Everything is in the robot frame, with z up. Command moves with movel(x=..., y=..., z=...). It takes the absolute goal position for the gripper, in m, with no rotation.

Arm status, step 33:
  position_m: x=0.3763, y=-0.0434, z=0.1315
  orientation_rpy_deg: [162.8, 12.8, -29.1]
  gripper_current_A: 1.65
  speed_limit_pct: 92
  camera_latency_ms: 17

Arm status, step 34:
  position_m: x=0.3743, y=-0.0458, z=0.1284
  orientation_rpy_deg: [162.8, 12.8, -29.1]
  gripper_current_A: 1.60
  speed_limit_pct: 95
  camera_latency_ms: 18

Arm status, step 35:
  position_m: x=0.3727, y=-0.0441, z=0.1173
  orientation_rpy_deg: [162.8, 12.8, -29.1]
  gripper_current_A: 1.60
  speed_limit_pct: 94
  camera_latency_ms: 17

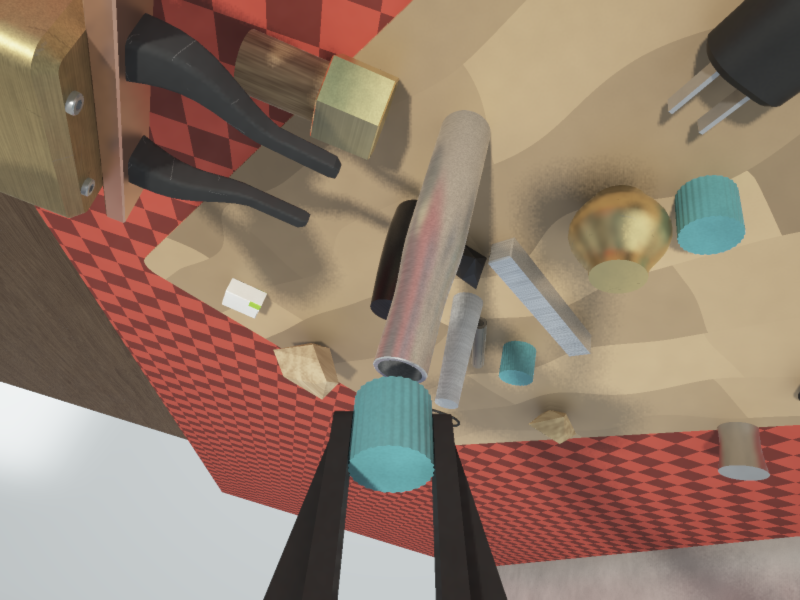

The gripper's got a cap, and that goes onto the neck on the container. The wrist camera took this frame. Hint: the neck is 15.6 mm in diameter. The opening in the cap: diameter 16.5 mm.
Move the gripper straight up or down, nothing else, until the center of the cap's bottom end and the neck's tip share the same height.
movel(x=0.3727, y=-0.0441, z=0.1093)
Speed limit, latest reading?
94%
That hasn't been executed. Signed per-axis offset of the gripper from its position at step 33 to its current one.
x=-0.0036, y=-0.0007, z=-0.0142
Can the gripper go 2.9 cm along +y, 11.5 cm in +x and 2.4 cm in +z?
movel(x=0.4877, y=-0.0151, z=0.1413)
